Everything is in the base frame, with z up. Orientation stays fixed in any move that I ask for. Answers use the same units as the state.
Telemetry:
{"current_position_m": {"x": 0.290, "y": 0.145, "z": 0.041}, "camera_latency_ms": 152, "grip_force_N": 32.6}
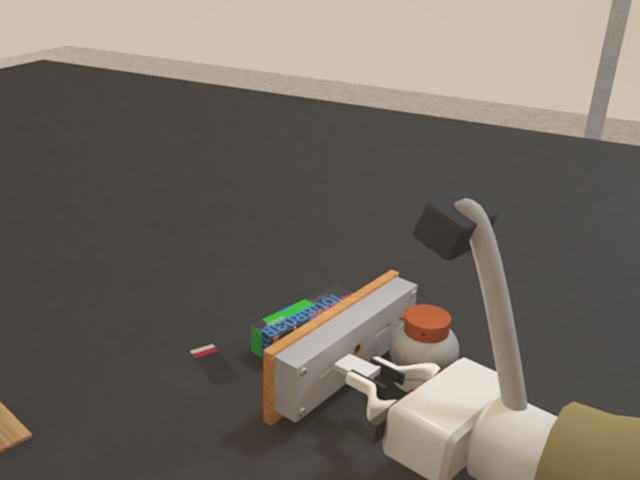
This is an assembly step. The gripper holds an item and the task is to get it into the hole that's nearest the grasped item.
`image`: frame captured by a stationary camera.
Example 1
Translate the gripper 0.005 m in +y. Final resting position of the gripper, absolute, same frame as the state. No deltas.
{"x": 0.290, "y": 0.150, "z": 0.041}
